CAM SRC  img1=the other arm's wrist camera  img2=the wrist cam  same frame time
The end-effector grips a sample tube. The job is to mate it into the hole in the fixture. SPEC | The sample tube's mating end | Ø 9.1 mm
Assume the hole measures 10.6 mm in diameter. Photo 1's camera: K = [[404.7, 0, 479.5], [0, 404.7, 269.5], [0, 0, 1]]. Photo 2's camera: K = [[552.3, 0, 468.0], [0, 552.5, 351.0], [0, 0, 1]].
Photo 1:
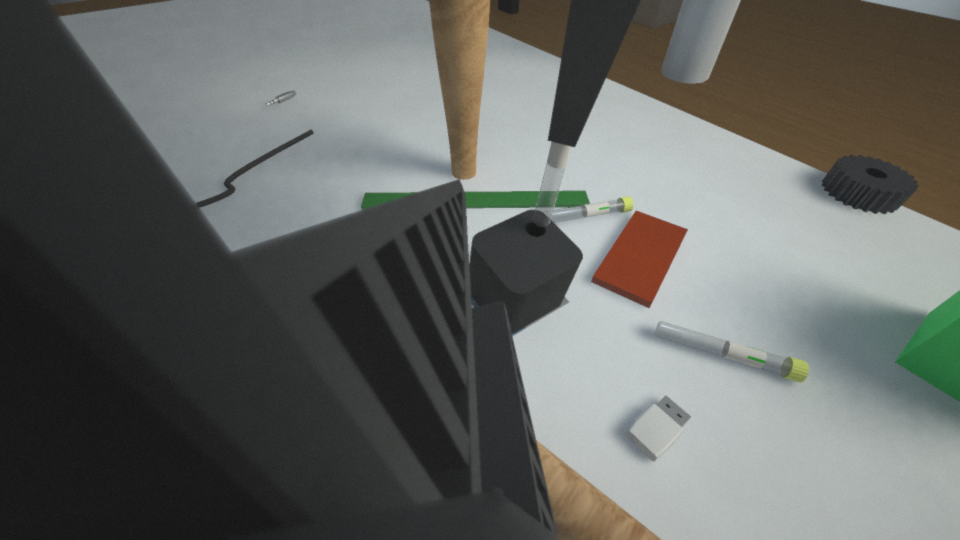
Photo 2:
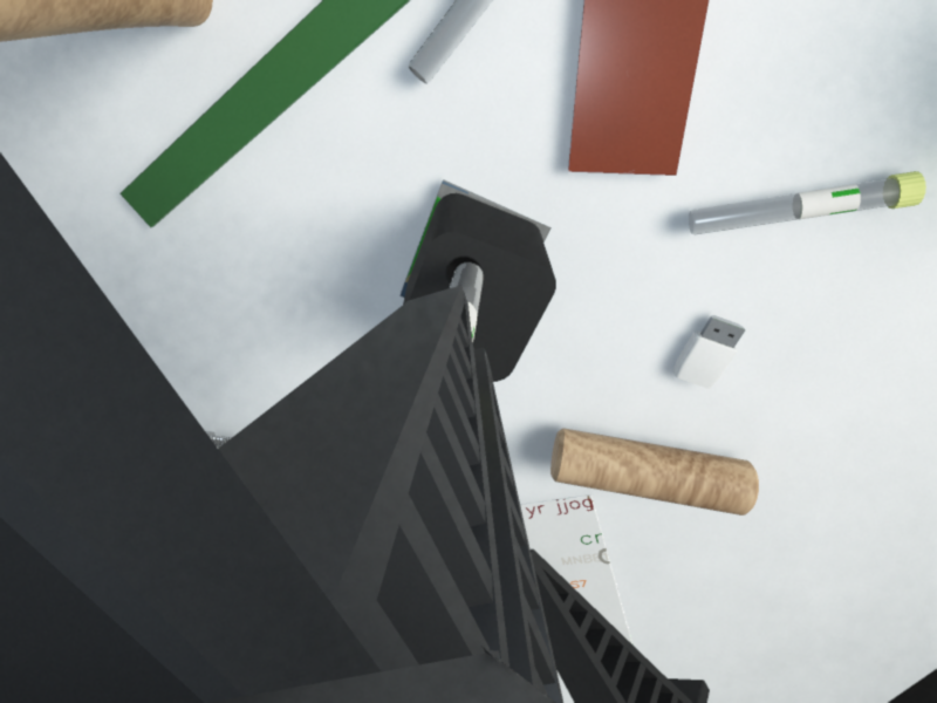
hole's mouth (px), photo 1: (535, 228)
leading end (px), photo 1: (541, 221)
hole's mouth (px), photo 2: (463, 273)
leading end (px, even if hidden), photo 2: (468, 275)
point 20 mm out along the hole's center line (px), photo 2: (463, 300)
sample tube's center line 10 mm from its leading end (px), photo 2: (466, 285)
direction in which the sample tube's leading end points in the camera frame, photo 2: [0.07, -0.41, 0.91]
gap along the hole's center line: 5 mm
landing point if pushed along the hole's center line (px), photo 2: (468, 269)
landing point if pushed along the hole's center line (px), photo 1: (539, 228)
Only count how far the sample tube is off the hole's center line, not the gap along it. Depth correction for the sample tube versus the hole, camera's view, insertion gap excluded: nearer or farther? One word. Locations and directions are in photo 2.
farther
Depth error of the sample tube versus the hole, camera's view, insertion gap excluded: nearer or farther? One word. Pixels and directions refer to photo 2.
nearer
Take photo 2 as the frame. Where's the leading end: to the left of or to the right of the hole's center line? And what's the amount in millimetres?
right, 2 mm
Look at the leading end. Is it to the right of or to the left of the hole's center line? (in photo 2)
right
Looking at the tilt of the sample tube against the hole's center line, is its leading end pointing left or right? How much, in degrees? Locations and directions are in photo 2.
right, 4 deg
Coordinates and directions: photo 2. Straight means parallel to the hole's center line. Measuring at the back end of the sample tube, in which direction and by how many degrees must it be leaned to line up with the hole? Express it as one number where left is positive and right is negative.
-4°
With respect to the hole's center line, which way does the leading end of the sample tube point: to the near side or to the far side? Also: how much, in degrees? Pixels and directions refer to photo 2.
far side, 7 deg
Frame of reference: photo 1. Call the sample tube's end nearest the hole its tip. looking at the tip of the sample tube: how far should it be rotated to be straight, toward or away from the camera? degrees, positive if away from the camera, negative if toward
+8°
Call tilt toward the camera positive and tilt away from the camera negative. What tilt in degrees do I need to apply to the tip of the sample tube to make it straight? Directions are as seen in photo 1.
-8°
